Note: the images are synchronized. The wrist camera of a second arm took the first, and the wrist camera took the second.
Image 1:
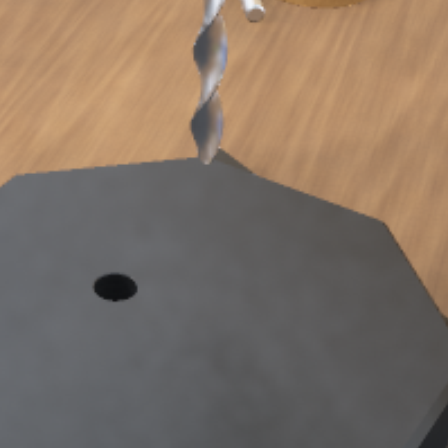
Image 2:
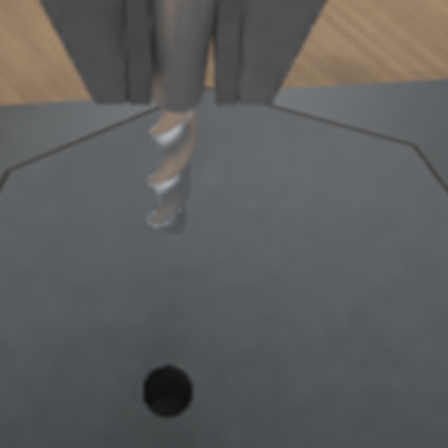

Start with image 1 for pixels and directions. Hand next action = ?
Tilt the held drill bit's tail end 2 degrees right and 5 degrees farther from the camera, pivoting on its leading end. Move the held drill bit 14.5 mm left and 9.8 mm closer to the camera. Then push it straight in.
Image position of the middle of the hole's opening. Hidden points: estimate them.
[115, 286]
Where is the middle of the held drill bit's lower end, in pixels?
[205, 154]
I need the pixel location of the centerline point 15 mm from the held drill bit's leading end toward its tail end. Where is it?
[208, 80]
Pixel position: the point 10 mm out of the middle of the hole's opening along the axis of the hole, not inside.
[116, 242]
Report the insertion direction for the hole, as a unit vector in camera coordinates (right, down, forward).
[0.01, 0.73, 0.69]
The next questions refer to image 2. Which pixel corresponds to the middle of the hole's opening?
[167, 390]
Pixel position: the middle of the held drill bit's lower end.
[165, 223]
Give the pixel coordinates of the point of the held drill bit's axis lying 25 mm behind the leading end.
[171, 152]
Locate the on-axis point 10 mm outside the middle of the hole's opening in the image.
[166, 371]
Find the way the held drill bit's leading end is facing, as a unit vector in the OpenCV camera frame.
[-0.05, 0.52, 0.85]
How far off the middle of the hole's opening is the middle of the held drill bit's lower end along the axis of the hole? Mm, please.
22.8 mm
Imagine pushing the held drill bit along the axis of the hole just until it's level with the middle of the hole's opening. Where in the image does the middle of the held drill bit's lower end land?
[168, 281]
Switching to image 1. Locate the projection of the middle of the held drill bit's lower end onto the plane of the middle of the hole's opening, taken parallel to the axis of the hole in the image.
[195, 258]
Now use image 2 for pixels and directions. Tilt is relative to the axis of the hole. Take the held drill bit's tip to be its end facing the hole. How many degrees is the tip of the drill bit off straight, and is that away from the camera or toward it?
5°, away from the camera
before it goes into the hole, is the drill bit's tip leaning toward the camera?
no
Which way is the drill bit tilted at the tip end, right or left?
Left
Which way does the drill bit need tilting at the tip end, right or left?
Right
